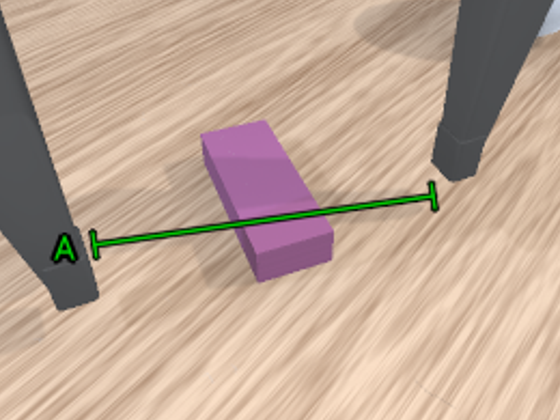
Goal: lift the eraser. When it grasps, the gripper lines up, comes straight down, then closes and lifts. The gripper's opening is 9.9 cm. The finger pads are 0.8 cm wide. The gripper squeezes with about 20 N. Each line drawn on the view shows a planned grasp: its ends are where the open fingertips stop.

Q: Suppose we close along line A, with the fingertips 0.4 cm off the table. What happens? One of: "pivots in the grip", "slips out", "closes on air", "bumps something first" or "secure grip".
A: secure grip
